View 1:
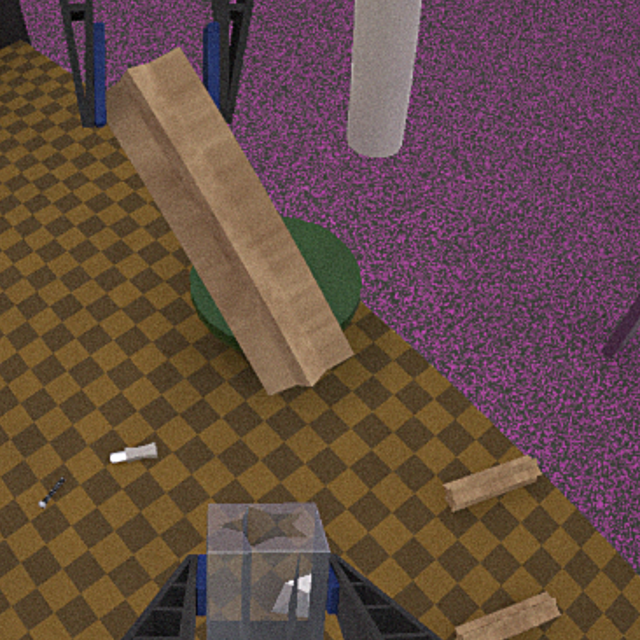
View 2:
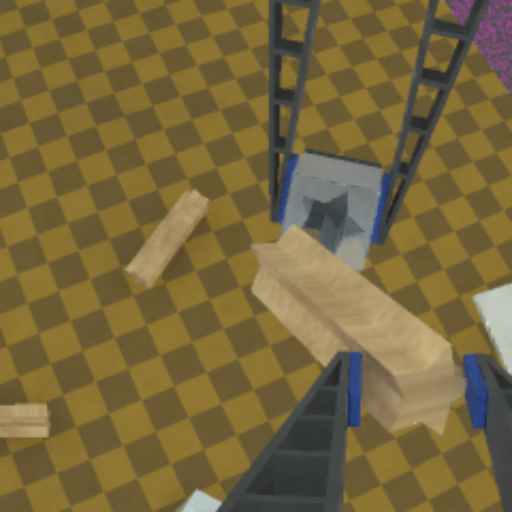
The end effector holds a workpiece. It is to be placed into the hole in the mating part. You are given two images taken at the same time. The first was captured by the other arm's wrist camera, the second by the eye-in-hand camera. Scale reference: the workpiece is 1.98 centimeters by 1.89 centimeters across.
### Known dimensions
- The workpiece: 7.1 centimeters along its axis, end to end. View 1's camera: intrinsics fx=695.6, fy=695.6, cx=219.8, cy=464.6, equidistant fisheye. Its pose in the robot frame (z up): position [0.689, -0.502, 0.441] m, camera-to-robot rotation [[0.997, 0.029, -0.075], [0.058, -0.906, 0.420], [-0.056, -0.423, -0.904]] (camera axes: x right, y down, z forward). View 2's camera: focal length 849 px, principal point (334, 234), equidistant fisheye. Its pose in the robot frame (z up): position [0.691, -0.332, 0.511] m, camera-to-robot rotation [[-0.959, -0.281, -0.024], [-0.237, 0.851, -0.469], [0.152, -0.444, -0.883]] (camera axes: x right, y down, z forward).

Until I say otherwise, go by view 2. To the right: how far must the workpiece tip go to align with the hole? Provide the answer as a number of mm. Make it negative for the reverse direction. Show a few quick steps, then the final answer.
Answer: Tip at (281, 262), hole at (328, 223)
Gap along the axis ≈ 34.5 mm
Pushed straight in, it lands at (295, 226)
Its miss has a component of 30.3 px to the left
Scale that way ≈ 3.45 px/mm
Offset = 30.3 / 3.45 = 8.8 mm
Answer: 8.8
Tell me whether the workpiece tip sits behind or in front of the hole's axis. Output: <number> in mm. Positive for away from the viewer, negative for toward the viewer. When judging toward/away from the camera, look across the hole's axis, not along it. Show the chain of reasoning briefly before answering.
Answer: View 2: tip at (281, 262), hole at (328, 223)
View 1: tip at (311, 370), hole at (265, 525)
Let g be the gap along the axis, d the offset away from view 2's camera, and s the offset to the right in view 2
s ≈ -8.8 mm
In view 2 it looks 12.3 mm out along the axis: 0.27 g + 0.96 d + 0.06 s = 12.3
In view 1 it looks 32.6 mm out along the axis: 0.9 g + 0.43 d + 0.01 s = 32.6
Solving: g = 34.6 mm, d = 3.6 mm
Answer: 3.6
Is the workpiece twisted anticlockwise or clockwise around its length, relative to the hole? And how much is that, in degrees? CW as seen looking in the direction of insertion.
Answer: 11° anticlockwise
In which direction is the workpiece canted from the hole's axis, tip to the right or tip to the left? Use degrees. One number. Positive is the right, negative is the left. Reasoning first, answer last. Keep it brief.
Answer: Tip at (281, 262)
50 mm back along its center line: (377, 347)
If it were straight, that would be at (252, 340)
The difference has a component of 123.1 px to the right
At about 5.02 px/mm, that's 123.1 / 5.02 = 24.5 mm
Its back end leans asin(24.5 / 50) = 29° that way, so its tip points to the left
Answer: -29
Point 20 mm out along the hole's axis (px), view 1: (267, 440)
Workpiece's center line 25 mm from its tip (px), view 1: (253, 266)
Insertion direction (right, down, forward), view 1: [0.00, 0.93, 0.36]
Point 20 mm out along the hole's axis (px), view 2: (323, 243)
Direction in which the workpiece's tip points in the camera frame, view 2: [-0.44, -0.32, 0.84]
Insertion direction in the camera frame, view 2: [0.06, -0.27, 0.96]
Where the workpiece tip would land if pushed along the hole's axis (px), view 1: (304, 519)
